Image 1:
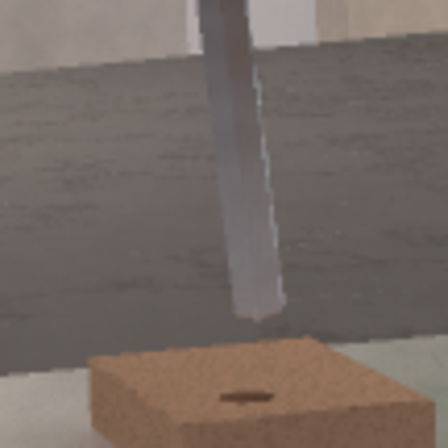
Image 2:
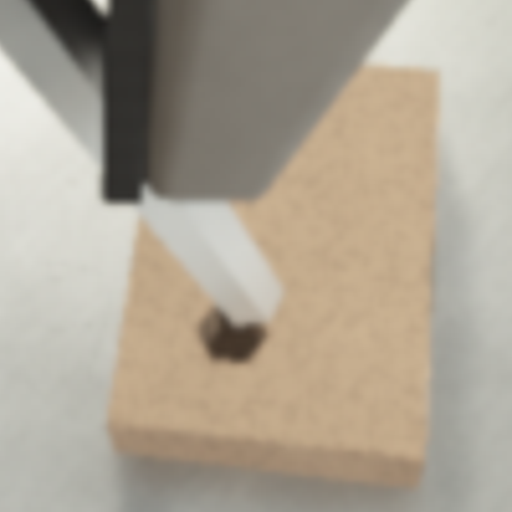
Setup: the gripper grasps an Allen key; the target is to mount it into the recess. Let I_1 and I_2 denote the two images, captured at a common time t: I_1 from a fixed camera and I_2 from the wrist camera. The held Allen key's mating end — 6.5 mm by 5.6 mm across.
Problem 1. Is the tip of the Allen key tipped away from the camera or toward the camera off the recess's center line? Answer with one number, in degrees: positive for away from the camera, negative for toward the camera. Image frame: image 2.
9
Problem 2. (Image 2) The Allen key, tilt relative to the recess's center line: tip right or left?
right
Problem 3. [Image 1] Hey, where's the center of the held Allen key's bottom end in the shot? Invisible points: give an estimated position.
[259, 310]
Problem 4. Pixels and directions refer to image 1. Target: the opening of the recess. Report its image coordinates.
[246, 397]
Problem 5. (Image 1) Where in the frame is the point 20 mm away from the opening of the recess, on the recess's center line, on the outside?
[240, 226]
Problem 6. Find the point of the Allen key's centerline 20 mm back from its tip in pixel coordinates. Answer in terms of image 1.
[240, 148]
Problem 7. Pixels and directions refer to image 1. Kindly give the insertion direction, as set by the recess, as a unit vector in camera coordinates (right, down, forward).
[0.04, 1.00, 0.07]
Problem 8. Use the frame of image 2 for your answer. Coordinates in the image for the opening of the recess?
[231, 331]
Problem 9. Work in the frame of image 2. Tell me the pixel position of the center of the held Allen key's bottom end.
[250, 294]
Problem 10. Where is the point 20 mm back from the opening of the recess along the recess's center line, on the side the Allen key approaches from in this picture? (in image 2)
[225, 248]
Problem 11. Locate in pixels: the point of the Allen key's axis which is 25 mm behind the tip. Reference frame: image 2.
[196, 221]
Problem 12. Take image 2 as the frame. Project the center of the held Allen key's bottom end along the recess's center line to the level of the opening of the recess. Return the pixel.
[252, 334]
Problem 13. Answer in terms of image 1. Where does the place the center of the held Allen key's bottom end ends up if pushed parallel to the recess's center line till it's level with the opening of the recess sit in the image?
[263, 395]
